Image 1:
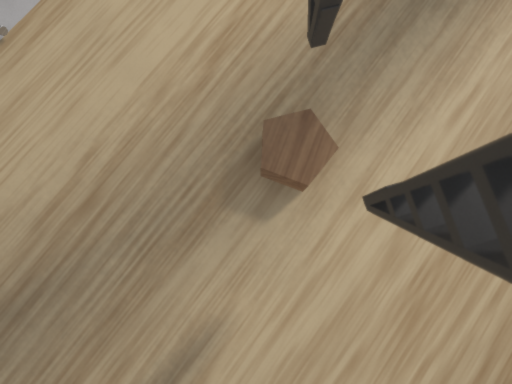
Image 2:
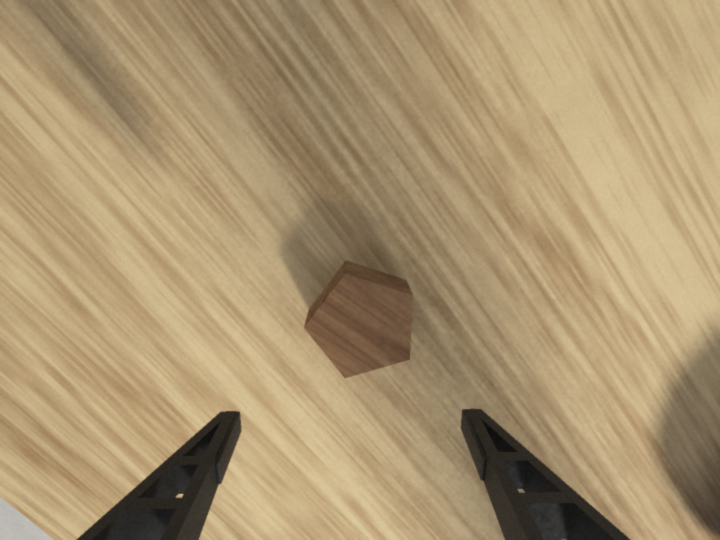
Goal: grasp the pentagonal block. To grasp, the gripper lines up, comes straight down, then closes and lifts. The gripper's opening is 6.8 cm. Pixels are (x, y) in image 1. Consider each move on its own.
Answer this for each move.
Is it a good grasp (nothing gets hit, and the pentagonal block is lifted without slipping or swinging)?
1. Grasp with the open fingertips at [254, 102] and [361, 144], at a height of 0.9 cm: No.
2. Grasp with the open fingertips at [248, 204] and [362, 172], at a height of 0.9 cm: No.
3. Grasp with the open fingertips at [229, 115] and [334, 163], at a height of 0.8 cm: Yes.
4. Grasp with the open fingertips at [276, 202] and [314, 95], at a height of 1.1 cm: Yes.
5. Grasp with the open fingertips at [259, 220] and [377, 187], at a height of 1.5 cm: No.
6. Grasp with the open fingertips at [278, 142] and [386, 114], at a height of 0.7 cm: No.
